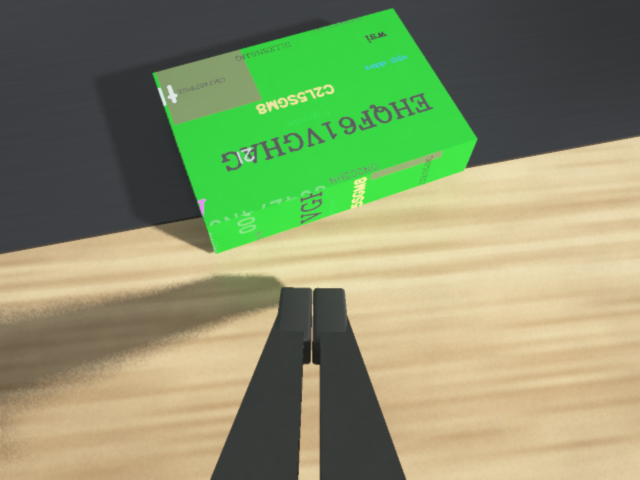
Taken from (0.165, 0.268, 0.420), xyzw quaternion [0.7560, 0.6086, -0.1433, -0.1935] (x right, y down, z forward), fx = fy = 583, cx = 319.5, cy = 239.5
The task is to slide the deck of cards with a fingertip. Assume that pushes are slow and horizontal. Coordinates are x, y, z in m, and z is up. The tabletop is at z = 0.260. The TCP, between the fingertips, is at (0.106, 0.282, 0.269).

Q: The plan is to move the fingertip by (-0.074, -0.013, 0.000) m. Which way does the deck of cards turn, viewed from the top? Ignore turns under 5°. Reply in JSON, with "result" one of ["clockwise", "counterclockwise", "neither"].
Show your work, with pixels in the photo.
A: The push goes from (312, 298) to (226, 102).
In the photo, it goes mostly up.
The center of mass is at (310, 122).
The push's line passes left of the center of mass.
Pushing up, left of the center of mass, turns it clockwise.
Answer: {"result": "clockwise"}

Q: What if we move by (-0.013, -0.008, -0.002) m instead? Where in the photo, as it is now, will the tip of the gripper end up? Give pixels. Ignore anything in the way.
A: (277, 264)

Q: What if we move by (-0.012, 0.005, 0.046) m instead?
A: (326, 162)

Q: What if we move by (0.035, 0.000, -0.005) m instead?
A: (341, 431)

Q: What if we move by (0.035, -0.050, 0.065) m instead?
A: (24, 415)
